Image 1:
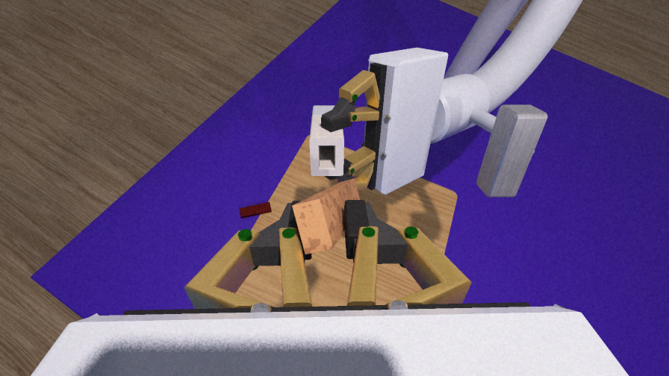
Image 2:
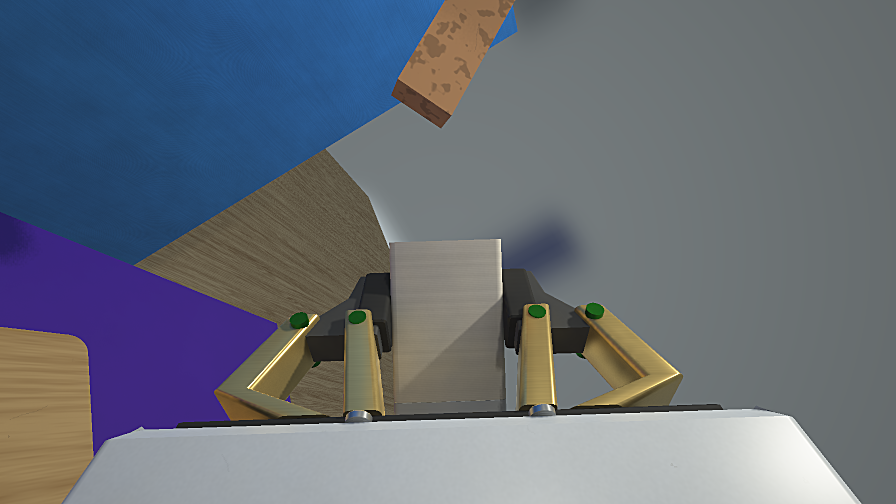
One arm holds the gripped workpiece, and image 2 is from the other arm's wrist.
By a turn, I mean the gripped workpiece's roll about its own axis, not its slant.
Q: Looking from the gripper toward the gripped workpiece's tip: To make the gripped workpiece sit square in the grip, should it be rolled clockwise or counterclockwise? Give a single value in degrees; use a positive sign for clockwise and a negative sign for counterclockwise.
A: 14

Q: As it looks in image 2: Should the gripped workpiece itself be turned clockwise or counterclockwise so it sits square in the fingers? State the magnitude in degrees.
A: 14 degrees counterclockwise

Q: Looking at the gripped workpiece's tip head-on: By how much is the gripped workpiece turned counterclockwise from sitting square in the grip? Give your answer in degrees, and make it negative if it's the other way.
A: -14
